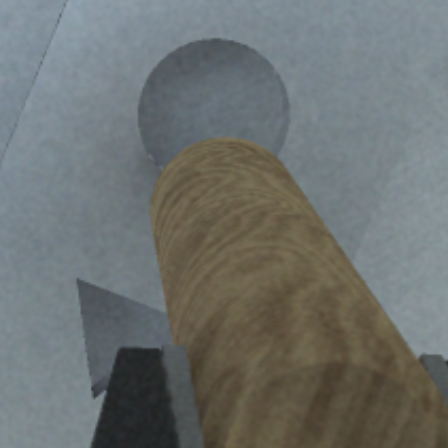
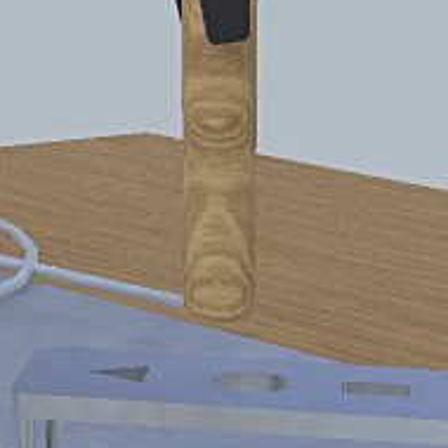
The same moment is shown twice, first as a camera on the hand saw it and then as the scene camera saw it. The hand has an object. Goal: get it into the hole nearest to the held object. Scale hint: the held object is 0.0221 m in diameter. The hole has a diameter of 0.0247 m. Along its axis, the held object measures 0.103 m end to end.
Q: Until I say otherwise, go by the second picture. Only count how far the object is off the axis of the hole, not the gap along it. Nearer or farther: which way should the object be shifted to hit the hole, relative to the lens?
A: Farther
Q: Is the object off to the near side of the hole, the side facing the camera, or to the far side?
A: near
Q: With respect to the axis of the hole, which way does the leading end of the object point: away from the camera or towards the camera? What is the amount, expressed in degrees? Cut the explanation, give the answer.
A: Towards, 1°
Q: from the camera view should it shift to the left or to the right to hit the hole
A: to the right
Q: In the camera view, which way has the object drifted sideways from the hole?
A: To the left
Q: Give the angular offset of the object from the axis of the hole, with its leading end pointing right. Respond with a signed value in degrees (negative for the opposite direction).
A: 2
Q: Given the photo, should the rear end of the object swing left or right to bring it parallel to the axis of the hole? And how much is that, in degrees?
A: Right, 2°
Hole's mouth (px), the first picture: (214, 115)
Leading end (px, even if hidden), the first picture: (223, 208)
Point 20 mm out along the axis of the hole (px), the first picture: (229, 131)
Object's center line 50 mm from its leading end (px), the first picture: (260, 297)
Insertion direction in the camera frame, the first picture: [-0.09, -0.18, 0.98]
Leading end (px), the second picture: (219, 317)
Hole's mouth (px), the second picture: (251, 381)
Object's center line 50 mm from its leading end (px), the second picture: (219, 152)
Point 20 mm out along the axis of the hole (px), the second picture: (254, 318)
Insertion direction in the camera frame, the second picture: [-0.06, 0.94, 0.34]
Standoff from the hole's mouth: 20.6 mm
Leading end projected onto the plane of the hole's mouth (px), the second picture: (216, 382)
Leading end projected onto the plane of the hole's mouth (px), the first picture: (208, 184)
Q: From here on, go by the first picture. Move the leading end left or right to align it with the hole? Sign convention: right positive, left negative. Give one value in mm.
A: 0.8
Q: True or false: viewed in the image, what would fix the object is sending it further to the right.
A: True
